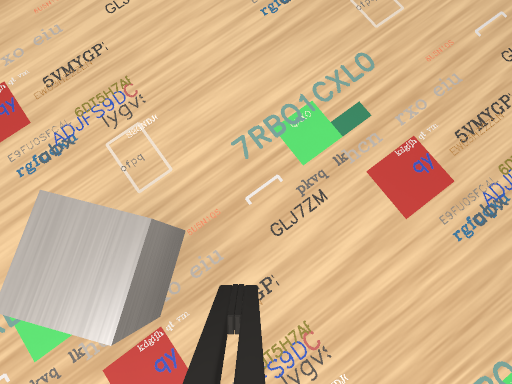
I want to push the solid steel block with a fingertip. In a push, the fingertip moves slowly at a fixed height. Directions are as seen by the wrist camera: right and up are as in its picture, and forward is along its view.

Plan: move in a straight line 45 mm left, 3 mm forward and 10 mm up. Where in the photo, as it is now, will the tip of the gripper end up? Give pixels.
(139, 266)

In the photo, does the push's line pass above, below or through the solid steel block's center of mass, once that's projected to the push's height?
Through it

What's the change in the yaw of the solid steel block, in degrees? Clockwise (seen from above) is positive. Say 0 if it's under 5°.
0

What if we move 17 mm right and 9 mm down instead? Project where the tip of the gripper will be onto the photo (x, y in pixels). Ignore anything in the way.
(276, 311)

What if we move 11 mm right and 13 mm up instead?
(262, 263)

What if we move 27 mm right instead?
(298, 291)

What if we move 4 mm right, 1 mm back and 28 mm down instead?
(248, 355)
